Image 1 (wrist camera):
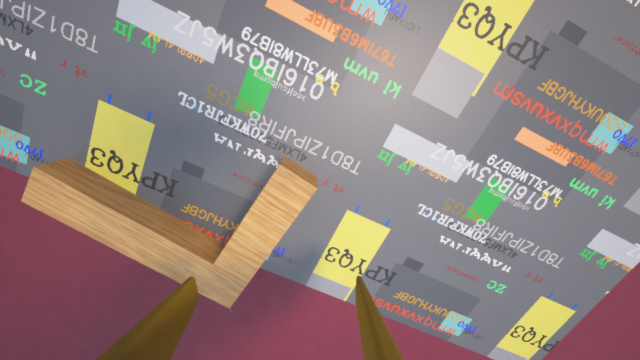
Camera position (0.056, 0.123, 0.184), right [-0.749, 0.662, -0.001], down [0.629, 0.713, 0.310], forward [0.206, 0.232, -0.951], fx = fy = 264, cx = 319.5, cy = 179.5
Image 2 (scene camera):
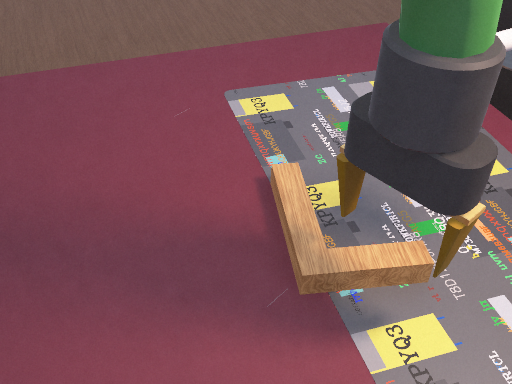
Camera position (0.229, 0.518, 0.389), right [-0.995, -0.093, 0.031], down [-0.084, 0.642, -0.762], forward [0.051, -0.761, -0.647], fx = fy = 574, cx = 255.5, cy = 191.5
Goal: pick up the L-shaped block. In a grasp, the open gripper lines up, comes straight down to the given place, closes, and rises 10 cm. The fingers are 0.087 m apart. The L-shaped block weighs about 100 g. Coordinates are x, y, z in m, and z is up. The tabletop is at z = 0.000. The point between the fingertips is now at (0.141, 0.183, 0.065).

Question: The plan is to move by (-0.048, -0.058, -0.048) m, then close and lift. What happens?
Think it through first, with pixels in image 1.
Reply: Open fingertips: (209, 138) and (346, 137)
Their height above the table: 0.016 m
Way in: clear.
Between the pads: nothing. They close 0.007 m to the side of it.
Answer: The fingers miss it, and close on air.

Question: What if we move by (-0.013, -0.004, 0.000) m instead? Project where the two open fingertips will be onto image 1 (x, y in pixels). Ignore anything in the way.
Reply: (207, 271) and (370, 270)

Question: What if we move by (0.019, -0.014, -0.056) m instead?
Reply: (199, 239) and (315, 238)

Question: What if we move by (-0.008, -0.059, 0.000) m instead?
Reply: (115, 205) and (292, 204)

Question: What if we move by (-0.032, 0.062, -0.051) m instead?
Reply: (316, 269) and (431, 268)

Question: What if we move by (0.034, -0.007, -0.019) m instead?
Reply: (167, 289) and (303, 288)

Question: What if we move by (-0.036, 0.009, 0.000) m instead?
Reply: (255, 262) and (420, 261)

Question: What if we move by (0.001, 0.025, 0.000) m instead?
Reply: (229, 316) and (382, 315)
